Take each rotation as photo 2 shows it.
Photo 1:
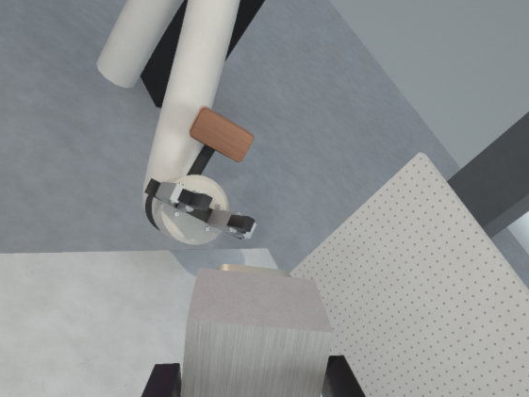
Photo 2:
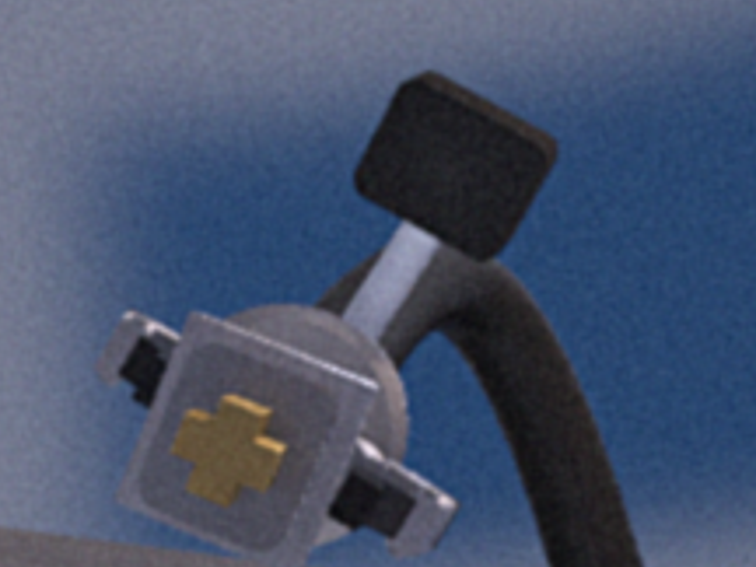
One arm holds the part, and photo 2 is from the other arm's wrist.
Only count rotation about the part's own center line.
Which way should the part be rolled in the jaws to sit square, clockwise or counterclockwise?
clockwise
